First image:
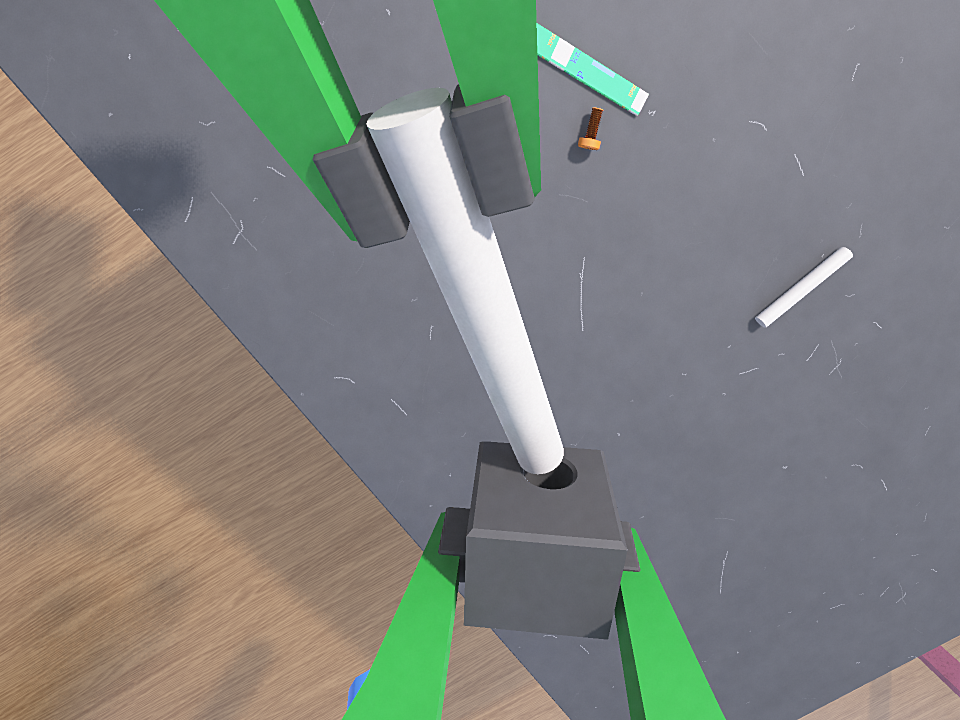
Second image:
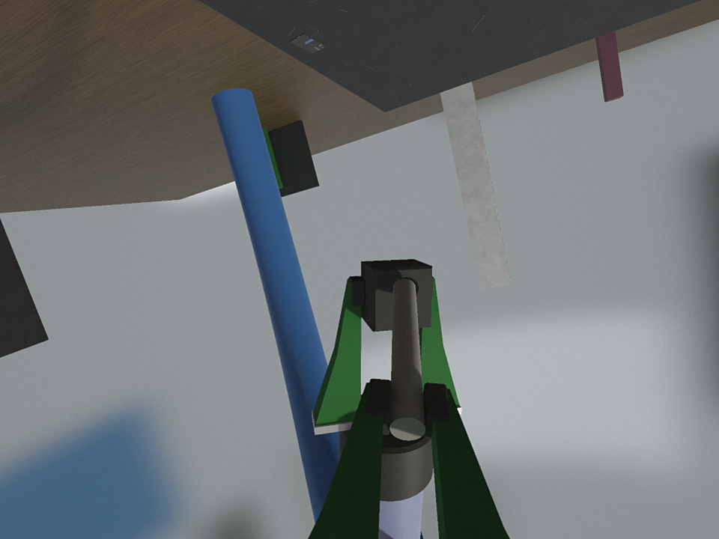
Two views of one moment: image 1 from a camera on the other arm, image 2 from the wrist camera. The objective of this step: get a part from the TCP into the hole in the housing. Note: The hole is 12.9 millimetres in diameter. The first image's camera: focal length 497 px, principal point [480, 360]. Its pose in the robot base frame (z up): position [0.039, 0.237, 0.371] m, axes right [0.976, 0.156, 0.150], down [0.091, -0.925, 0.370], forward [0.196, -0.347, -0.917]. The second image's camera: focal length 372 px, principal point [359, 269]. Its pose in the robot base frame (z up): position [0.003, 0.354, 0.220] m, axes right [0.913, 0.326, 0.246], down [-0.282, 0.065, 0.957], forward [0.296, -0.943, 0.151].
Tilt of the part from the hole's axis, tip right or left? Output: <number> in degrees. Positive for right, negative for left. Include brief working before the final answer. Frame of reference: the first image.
Tip at [540, 453]
50 mm back along its center line: [484, 308]
If it were straight, that would be at [560, 259]
The difference has a component of 64.3 px left
At about 5.02 px/mm, that's 64.3 / 5.02 = 12.8 mm
Its tail end leans asin(12.8 / 50) = 15° that way, so its tip points right
=> 15
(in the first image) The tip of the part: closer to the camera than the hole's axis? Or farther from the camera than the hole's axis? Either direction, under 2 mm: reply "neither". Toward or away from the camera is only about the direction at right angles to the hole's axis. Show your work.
The first image: tip at [540, 453], hole at [548, 470]
The second image: tip at [404, 287], hole at [406, 289]
Let g be the gap along the axis, d the offset away from the first image's camera, and s the offset to the right in the first image
s ≈ -2.6 mm
In the first image it looks 3.9 mm out along the axis: 0.8 g + 0.61 d + 0.01 s = 3.9
In the second image it looks 0.0 mm across the axis (down is positive): -0.88 d - 0.47 s = 0.0
Solving: g = 3.8 mm, d = 1.4 mm
=> neither
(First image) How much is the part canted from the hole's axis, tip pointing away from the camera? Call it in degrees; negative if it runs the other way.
23
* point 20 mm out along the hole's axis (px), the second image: [419, 297]
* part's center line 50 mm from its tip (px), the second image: [405, 353]
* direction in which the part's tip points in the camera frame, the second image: [0.09, -0.51, 0.86]
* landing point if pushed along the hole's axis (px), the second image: [401, 286]
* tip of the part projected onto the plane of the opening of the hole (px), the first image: [539, 465]
